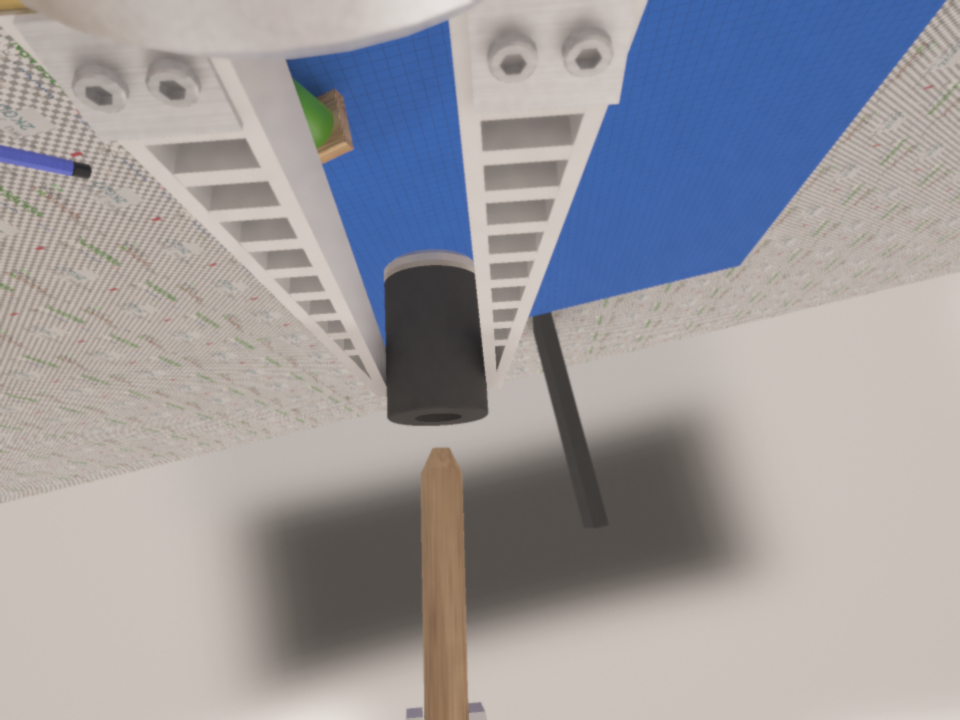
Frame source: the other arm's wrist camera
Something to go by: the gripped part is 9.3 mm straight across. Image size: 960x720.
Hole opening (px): (438, 417)
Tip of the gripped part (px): (440, 448)
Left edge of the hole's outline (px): (414, 418)
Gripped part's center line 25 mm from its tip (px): (443, 563)
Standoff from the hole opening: 8.0 mm
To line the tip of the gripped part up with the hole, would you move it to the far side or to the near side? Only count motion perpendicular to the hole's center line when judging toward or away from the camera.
Far side
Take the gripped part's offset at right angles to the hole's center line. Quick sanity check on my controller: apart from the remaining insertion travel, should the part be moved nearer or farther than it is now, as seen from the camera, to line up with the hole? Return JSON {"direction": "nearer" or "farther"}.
{"direction": "farther"}
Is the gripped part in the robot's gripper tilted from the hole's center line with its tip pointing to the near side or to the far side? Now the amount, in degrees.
3° to the near side
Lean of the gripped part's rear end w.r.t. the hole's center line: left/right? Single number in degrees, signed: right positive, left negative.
-1
